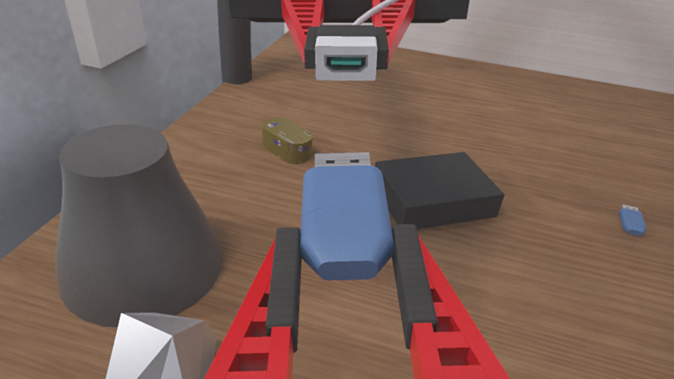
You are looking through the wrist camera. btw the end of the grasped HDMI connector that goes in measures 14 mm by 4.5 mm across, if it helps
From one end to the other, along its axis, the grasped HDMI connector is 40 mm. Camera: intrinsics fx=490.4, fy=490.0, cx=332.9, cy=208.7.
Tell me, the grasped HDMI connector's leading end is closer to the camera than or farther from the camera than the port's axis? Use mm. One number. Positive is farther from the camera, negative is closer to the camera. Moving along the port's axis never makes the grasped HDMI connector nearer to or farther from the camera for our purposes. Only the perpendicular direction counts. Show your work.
Leading end at [342, 159], port at [345, 63]
Gap along the axis ≈ 68.3 mm
Pushed straight in, it lands at [345, 59]
Its miss has a component of 3.9 px closer to the camera
Scale that way ≈ 2.6 px/mm
Offset = 3.9 / 2.6 = 1.5 mm
Final answer: -1.5
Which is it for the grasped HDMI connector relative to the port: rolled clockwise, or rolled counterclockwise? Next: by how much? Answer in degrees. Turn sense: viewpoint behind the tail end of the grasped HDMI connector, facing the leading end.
counterclockwise, 1 degree
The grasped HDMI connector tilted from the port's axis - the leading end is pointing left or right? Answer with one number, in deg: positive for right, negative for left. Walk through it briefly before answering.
Leading end at [342, 159]
30 mm back along its center line: [346, 235]
If it were straight, that would be at [339, 235]
The difference has a component of 6.9 px right
At about 4.66 px/mm, that's 6.9 / 4.66 = 1.5 mm
Its tail end leans asin(1.5 / 30) = 3° that way, so its leading end points left
Final answer: -3
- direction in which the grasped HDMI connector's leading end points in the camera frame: [-0.02, -0.62, 0.78]
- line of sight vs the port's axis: 22 degrees
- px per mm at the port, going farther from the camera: 2.6
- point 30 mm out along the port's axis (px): [344, 99]
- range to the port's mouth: 19.1 cm
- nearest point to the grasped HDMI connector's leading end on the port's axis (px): [342, 164]
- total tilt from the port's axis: 3 degrees
